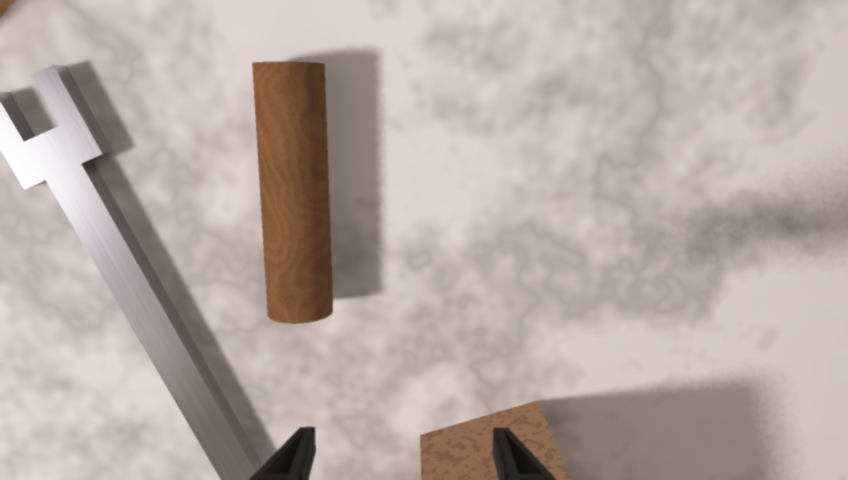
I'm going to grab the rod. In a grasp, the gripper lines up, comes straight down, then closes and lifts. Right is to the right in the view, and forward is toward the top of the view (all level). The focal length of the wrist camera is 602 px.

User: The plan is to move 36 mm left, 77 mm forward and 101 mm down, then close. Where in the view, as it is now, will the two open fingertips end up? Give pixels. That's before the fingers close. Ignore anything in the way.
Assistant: [248, 89] and [361, 92]

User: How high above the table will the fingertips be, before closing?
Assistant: 5 mm

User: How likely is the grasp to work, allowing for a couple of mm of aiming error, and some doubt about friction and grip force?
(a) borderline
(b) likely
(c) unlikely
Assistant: b
